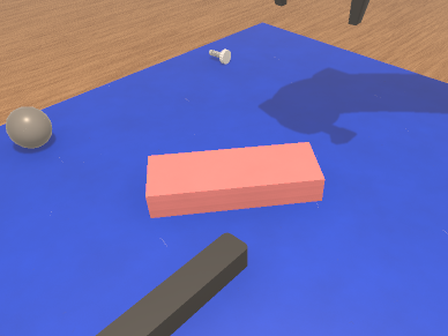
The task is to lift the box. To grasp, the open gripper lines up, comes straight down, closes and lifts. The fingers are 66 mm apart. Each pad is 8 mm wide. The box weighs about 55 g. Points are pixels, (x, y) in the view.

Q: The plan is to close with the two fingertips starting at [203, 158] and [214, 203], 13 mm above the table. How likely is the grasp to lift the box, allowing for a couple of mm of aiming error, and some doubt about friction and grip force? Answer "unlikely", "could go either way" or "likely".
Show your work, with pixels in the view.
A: Way in: clear.
The fingers overlap it by 11 mm from their tips.
Width at the pads: 58 mm
Once gripped, the pads press on it about 5° from head-on.
Weight: about 55 g
Center of mass: [234, 178], 23 mm horizontally from the middle of where it's gripped
The pads can hold that.
Answer: likely
